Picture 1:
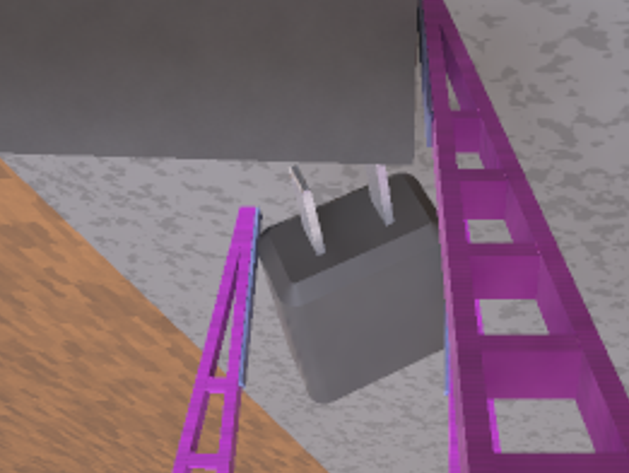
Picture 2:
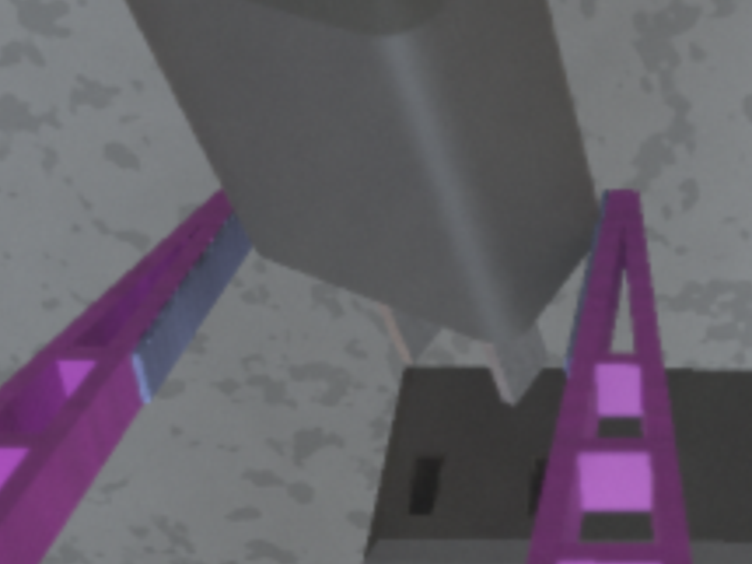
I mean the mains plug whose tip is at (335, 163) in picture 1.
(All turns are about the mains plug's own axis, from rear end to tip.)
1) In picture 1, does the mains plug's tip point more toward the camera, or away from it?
Toward

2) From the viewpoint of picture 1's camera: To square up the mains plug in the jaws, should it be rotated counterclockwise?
No

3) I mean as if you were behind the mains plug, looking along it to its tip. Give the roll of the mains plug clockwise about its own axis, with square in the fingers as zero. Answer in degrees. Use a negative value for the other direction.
27.1

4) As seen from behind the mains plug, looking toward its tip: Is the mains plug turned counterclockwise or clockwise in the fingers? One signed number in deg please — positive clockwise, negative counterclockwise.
27.1
